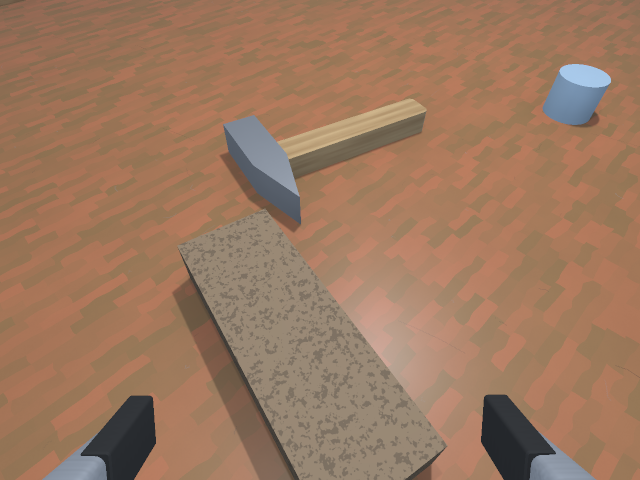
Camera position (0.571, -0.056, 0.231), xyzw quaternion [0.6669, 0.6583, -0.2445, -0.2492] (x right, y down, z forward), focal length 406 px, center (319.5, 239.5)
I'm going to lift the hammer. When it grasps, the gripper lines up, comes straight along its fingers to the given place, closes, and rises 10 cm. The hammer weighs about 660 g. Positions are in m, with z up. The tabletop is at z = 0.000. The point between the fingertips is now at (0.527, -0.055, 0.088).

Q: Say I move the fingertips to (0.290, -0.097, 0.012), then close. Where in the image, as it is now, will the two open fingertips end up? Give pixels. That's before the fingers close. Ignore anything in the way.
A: (202, 159) and (330, 159)

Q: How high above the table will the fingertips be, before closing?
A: 0.012 m

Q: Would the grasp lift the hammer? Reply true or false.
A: true

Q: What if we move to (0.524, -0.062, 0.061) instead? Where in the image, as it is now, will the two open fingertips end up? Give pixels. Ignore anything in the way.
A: (162, 434) and (442, 433)

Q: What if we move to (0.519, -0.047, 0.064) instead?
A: (200, 416) and (479, 415)
